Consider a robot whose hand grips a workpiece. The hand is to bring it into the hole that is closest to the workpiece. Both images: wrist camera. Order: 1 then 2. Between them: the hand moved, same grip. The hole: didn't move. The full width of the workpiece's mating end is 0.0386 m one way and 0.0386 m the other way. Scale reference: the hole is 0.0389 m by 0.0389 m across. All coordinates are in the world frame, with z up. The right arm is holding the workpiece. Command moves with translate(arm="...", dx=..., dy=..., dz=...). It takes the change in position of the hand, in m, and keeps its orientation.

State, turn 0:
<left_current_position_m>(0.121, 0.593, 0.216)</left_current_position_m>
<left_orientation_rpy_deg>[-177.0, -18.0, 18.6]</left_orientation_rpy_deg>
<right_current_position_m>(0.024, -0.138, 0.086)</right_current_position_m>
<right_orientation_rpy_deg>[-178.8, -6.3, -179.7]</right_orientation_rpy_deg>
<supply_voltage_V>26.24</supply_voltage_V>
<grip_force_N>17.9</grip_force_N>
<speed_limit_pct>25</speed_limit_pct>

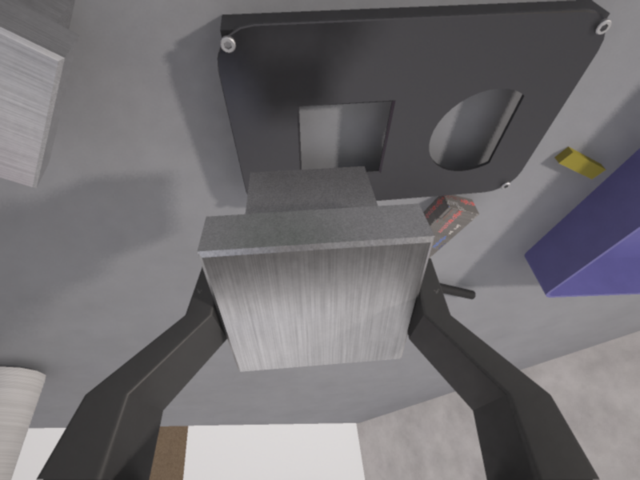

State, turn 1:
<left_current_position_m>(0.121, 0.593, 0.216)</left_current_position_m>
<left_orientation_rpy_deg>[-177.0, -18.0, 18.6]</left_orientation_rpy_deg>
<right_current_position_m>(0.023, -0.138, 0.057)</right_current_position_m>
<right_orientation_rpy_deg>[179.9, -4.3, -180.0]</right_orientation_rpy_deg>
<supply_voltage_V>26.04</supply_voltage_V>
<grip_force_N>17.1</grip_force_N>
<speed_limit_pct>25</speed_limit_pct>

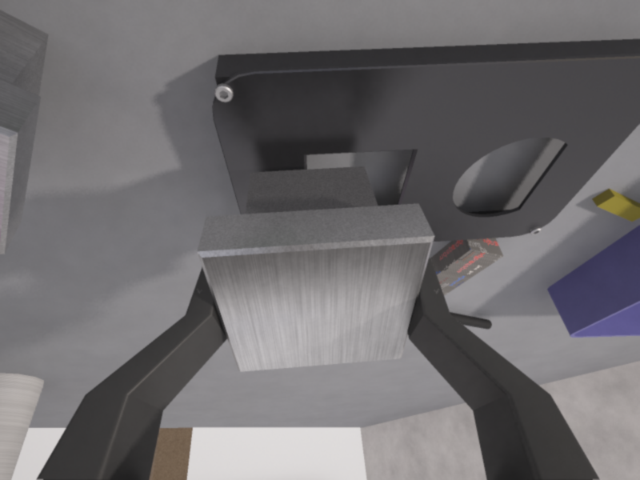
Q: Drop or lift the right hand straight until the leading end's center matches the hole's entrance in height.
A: translate(arm="right", dx=0.000, dy=0.000, dz=-0.012)

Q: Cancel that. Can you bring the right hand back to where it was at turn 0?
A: translate(arm="right", dx=0.001, dy=0.000, dz=0.029)

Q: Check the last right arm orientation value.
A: [179.9, -4.3, -180.0]
